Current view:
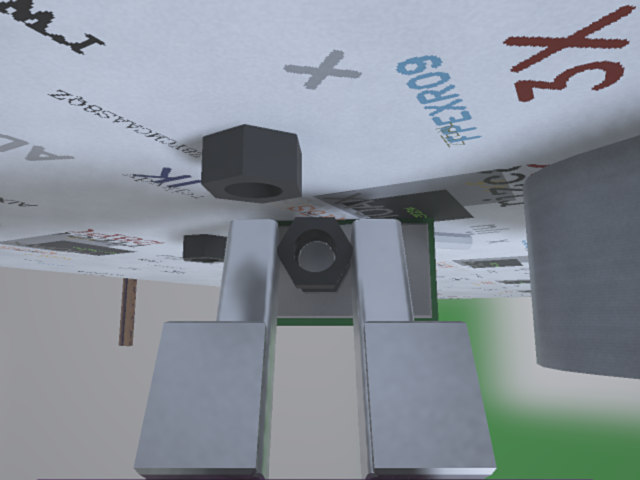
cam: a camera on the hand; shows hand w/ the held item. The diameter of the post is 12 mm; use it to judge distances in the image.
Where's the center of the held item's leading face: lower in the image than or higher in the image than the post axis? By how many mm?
higher, 0.1 mm

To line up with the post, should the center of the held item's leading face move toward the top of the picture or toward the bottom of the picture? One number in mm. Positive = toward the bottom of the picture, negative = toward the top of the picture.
0.1

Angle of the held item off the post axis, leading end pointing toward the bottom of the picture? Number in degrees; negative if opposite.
2
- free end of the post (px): (316, 259)
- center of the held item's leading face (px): (315, 256)
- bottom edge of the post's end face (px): (316, 277)
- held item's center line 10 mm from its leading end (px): (315, 250)
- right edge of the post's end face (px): (335, 258)
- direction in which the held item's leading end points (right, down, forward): [0.00, 0.21, 0.98]

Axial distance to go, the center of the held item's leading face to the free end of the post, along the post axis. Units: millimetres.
Unclear when looking along the axis: roughly 0 to 15 mm. A look from the side would help.
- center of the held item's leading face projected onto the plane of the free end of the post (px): (316, 258)
